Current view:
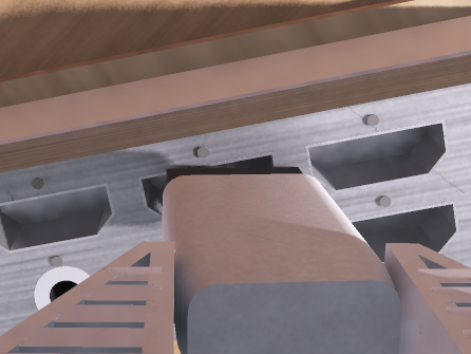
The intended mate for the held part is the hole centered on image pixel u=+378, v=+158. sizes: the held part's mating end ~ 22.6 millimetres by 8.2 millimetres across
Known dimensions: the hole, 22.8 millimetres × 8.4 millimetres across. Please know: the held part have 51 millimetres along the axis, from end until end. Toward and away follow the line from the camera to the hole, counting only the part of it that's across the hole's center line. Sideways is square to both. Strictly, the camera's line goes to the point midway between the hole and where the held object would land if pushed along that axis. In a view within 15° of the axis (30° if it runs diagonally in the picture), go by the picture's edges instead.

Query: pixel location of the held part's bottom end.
(231, 190)

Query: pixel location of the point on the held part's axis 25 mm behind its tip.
(256, 246)

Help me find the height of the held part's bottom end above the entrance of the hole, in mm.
1 mm

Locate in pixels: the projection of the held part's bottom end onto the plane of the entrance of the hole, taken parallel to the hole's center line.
(231, 188)

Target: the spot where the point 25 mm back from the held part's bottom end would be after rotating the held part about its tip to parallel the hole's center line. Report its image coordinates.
(239, 250)

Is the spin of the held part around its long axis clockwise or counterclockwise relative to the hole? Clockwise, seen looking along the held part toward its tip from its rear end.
clockwise

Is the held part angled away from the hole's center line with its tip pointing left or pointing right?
left

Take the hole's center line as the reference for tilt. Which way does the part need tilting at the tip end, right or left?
Right

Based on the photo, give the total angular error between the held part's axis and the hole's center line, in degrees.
5°
